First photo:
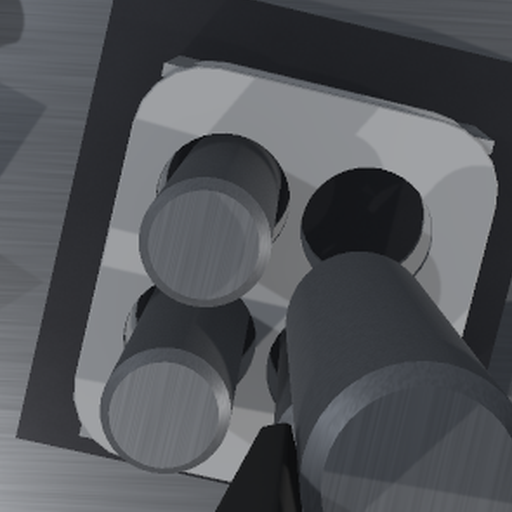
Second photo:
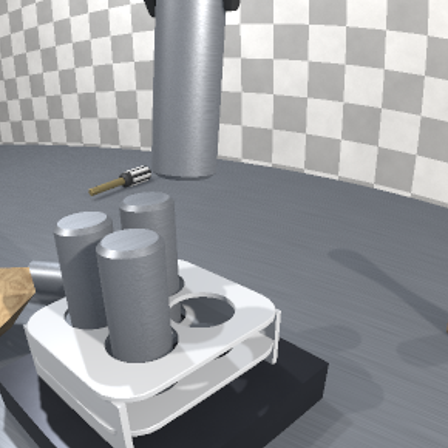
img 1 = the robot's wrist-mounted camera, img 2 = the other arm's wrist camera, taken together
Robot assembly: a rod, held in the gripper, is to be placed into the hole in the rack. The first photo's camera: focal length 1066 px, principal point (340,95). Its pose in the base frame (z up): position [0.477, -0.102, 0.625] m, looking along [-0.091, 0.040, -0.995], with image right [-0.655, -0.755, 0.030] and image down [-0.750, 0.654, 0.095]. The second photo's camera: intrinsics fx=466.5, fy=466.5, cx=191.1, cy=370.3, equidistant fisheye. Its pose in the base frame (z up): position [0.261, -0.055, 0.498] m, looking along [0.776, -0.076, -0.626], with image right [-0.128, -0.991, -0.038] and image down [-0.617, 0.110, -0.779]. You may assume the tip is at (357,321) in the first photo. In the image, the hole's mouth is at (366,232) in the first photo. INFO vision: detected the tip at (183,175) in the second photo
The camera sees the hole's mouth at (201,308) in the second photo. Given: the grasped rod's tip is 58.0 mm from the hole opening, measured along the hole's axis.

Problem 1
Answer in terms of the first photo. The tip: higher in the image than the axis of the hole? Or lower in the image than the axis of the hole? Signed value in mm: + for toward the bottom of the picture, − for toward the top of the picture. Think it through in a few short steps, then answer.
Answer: Tip at (357,321), hole at (366,232)
Gap along the axis ≈ 58.0 mm
Pushed straight in, it lands at (345,240)
Its miss has a component of 7.6 px toward the bottom of the picture
Scale that way ≈ 4.49 px/mm
Offset = 7.6 / 4.49 = 1.7 mm
Answer: 1.7
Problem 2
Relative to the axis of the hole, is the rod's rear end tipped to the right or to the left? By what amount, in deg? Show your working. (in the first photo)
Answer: Tip at (357,321)
50 mm back along its center line: (394,416)
If it were straight, that would be at (377,450)
The difference has a component of 17.6 px to the right
At about 8.45 px/mm, that's 17.6 / 8.45 = 2.1 mm
Its rear end leans asin(2.1 / 50) = 2° that way, so its tip points to the left
Answer: Right, 2°
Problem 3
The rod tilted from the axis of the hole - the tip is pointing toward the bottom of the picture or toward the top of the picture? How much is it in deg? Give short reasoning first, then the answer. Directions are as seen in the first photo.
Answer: Tip at (357,321)
50 mm back along its center line: (394,416)
If it were straight, that would be at (377,450)
The difference has a component of 33.7 px toward the top of the picture
At about 8.17 px/mm, that's 33.7 / 8.17 = 4.1 mm
Its rear end leans asin(4.1 / 50) = 5° that way, so its tip points toward the bottom of the picture
Answer: Down, 5°
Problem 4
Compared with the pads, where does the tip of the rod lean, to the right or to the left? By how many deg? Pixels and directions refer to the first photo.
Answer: Left, 4°
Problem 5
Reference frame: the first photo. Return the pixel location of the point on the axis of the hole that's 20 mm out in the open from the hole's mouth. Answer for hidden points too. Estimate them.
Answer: (371,255)
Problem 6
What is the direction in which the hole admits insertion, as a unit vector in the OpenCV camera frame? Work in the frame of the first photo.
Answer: [-0.03, -0.09, 1.00]
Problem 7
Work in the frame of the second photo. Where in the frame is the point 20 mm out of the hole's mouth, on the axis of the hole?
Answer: (199,266)
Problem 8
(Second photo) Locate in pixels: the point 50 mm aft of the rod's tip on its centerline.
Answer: (189,41)
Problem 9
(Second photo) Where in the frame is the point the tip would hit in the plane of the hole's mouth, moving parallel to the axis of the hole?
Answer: (189,307)
